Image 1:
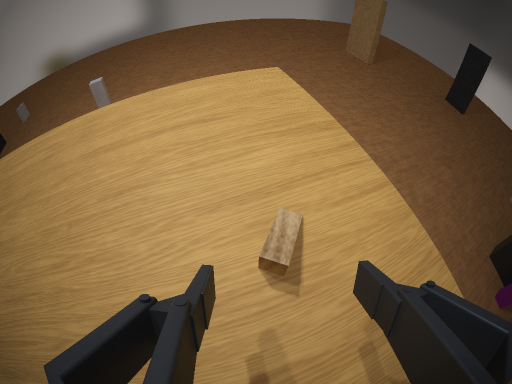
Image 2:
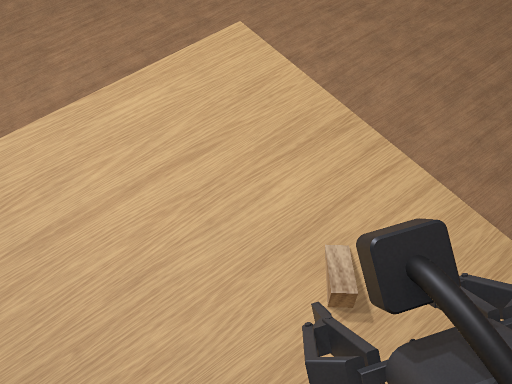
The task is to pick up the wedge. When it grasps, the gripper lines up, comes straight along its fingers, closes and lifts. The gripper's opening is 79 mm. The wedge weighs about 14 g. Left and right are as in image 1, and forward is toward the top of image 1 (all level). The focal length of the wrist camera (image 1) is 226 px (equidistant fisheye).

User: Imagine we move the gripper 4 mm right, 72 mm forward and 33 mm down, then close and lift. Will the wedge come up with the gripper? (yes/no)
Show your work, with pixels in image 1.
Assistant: Open fingertips: (233, 204) and (328, 204)
Their height above the table: 33 mm
Way in: clear.
Between the pads: nothing. They close 12 mm to the side of it.
Answer: no

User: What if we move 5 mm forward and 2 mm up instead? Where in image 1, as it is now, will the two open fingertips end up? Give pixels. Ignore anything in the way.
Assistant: (214, 272) and (355, 268)

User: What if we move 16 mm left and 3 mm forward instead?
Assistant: (187, 274) and (329, 274)

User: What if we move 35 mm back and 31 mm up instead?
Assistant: (196, 349) and (394, 333)

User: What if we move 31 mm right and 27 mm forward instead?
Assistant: (270, 238) and (388, 233)
